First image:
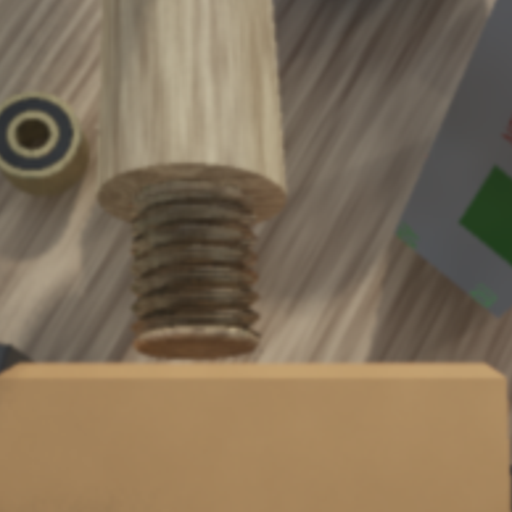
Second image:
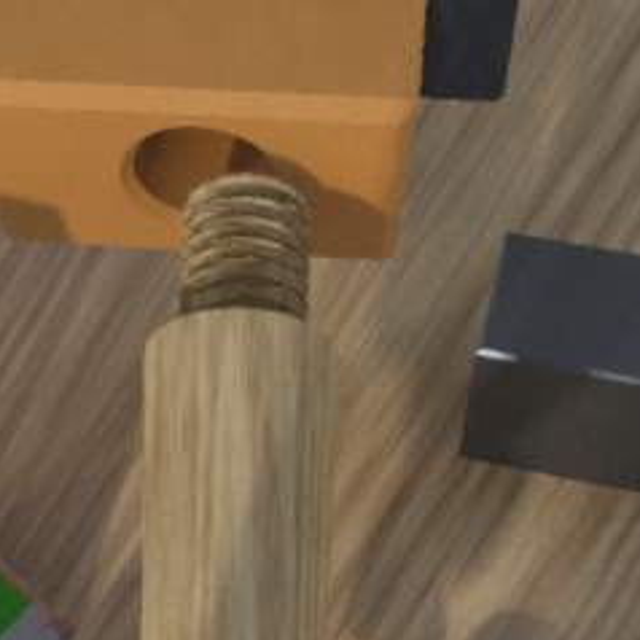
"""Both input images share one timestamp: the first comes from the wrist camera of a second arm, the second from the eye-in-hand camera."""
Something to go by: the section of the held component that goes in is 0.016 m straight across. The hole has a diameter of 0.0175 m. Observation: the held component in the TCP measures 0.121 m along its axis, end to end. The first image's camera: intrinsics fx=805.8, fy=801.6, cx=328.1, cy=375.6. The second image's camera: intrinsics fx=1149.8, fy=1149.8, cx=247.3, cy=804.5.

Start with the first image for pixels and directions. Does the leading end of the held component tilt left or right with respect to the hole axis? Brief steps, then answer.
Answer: Leading end at [197, 349]
30 mm back along its center line: [191, 121]
If it were straight, that would be at [203, 121]
The difference has a component of 11.6 px left
At about 7.89 px/mm, that's 11.6 / 7.89 = 1.5 mm
Its back end leans asin(1.5 / 30) = 3° that way, so its leading end points right
=> Right
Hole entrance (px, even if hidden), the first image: [244, 380]
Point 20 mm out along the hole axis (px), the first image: [247, 225]
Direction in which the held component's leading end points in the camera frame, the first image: [0.05, 0.99, -0.16]
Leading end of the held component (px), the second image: [246, 211]
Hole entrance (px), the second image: [202, 183]
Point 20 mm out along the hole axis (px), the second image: [189, 337]
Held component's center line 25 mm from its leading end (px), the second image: [240, 406]
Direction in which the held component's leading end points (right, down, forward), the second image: [0.03, -0.99, 0.10]
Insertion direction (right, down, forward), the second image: [0.08, -0.99, 0.10]
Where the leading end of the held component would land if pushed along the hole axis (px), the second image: [249, 182]
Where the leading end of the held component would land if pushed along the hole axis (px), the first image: [196, 379]
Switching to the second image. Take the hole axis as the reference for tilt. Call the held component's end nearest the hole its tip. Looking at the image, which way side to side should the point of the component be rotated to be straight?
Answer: Right
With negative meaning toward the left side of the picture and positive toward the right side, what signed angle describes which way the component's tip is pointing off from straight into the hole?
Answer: -3°
